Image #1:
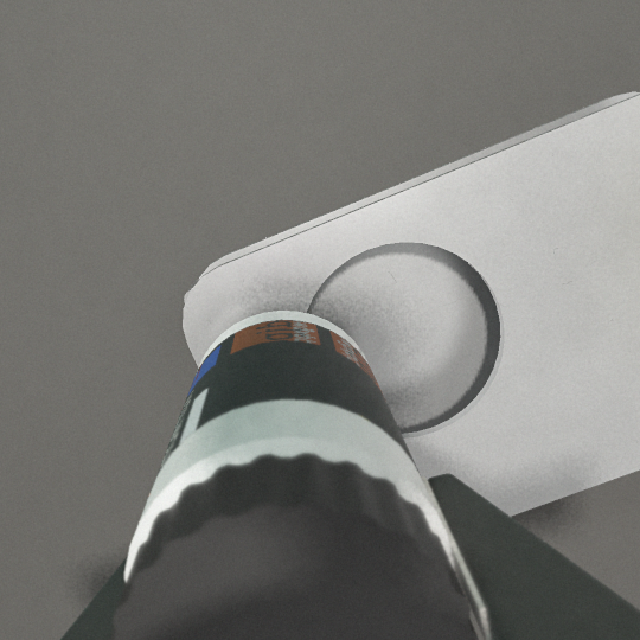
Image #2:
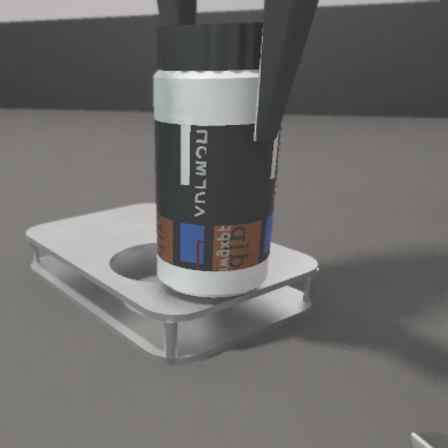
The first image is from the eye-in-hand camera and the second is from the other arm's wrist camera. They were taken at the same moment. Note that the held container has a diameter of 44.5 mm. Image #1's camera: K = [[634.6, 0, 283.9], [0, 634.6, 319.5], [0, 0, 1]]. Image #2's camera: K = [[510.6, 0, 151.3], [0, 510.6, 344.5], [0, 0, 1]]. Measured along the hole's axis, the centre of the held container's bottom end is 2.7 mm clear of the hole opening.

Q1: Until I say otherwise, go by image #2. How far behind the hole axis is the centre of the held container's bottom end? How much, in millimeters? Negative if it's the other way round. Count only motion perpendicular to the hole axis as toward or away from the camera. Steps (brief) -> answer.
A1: Image #2: leading end at [211, 276], hole at [164, 260]
Image #1: leading end at [284, 396], hole at [402, 344]
Let g be the gap along the axis, d the offset away from image #2's camera, and s the offset to the right in image #2
s ≈ 20.4 mm
In image #2 it looks -6.6 mm out along the axis: 0.93 g + 0.36 d - 0.02 s = -6.6
In image #1 it looks -5.6 mm out along the axis: 0.33 g + 0.75 d + 0.57 s = -5.6
Solving: g = 2.7 mm, d = -24.2 mm
Answer: -24.2
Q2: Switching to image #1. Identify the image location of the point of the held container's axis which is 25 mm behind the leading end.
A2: [285, 439]
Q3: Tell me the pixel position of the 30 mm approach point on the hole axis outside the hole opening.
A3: [431, 385]
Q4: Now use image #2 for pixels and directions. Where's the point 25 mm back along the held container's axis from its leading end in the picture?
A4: [213, 215]
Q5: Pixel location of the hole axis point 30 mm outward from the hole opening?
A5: [163, 194]
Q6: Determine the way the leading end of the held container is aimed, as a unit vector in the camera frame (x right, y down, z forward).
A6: [0.02, 0.86, 0.51]
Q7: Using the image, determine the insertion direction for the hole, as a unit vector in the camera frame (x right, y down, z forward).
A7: [0.02, 0.86, 0.51]
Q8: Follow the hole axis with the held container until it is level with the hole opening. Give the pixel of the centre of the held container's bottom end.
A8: [211, 282]
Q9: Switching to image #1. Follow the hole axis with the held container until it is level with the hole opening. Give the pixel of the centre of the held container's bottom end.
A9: [284, 392]
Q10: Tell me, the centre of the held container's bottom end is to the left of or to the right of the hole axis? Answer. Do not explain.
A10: left
